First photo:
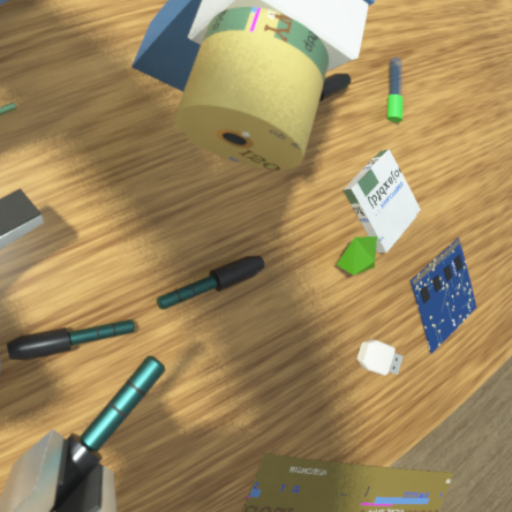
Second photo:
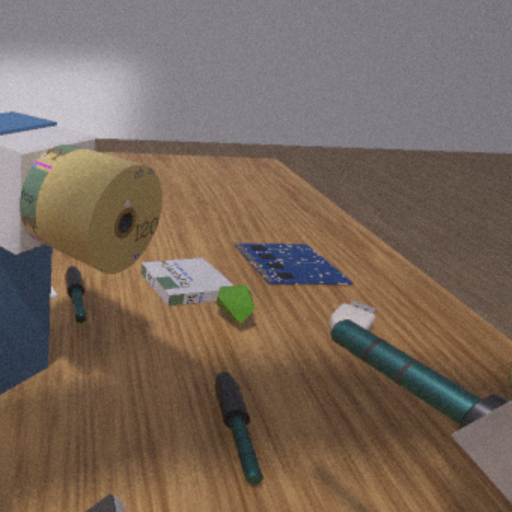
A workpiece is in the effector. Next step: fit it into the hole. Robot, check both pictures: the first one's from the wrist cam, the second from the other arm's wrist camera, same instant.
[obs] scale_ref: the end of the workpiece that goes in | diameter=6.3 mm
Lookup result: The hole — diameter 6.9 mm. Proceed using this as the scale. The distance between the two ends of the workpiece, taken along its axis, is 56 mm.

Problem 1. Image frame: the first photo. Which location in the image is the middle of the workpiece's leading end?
[158, 360]
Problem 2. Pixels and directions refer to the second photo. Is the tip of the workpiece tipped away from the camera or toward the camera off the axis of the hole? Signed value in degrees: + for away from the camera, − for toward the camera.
18
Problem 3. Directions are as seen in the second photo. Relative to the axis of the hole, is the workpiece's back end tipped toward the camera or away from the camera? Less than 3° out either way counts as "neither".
Toward
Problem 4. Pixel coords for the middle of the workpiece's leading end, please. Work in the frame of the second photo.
[338, 328]
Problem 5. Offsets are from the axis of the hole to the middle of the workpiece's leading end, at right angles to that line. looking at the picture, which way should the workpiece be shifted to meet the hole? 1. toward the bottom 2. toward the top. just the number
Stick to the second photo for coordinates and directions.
2
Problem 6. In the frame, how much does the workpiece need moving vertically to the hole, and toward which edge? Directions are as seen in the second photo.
4.9 mm, toward the top edge
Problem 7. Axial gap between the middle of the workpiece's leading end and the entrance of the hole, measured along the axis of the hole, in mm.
62.0 mm
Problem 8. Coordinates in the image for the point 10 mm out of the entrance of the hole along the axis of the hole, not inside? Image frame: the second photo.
[151, 233]
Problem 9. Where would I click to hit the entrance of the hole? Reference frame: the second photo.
[125, 223]
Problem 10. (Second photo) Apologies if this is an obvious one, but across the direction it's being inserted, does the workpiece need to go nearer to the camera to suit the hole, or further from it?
nearer
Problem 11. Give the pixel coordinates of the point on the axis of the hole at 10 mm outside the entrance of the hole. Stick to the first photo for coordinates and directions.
[223, 172]
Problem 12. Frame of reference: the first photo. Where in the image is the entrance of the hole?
[234, 138]
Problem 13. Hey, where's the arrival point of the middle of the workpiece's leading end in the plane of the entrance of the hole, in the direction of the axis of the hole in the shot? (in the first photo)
[233, 149]
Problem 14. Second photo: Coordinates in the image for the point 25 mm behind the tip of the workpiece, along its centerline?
[450, 399]
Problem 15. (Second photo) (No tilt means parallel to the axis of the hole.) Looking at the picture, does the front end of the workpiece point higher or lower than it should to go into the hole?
higher
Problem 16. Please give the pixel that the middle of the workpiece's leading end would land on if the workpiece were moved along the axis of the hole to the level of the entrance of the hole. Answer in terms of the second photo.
[130, 242]
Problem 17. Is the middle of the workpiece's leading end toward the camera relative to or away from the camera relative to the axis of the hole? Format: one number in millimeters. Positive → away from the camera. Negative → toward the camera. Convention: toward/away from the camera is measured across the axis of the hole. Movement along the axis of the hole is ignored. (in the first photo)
8.5
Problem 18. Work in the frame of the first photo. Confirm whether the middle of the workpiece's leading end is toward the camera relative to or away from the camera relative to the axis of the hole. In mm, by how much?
Away, 8.5 mm
